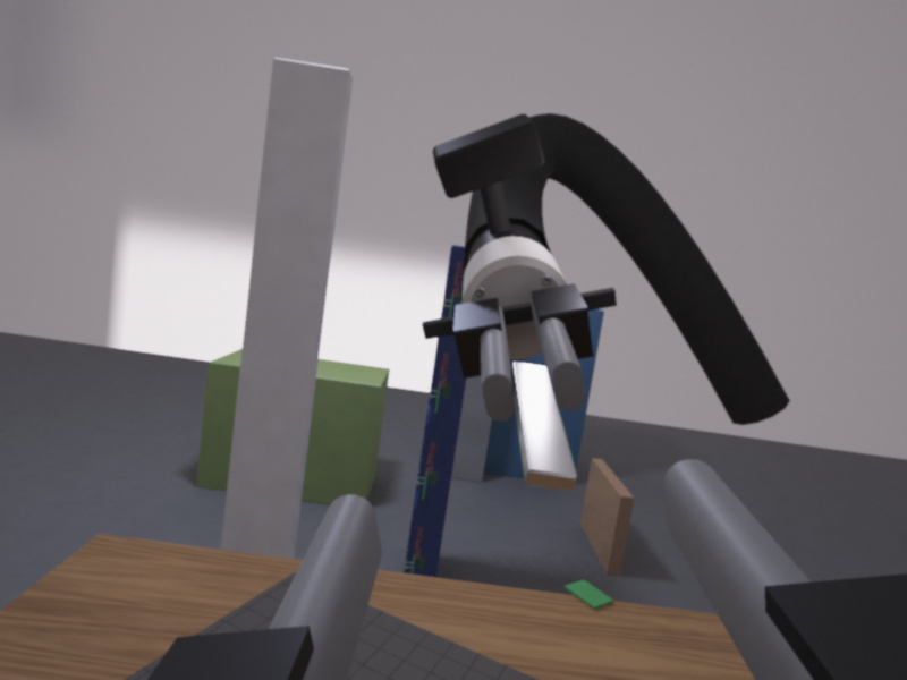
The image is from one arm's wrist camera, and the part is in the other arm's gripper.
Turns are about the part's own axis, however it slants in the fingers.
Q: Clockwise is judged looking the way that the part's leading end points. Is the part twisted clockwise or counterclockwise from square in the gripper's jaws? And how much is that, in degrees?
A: Counterclockwise, 20 degrees
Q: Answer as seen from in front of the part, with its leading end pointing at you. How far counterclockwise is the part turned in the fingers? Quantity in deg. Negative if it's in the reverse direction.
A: -20
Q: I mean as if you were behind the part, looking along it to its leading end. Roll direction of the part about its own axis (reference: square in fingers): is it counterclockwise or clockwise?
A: Counterclockwise
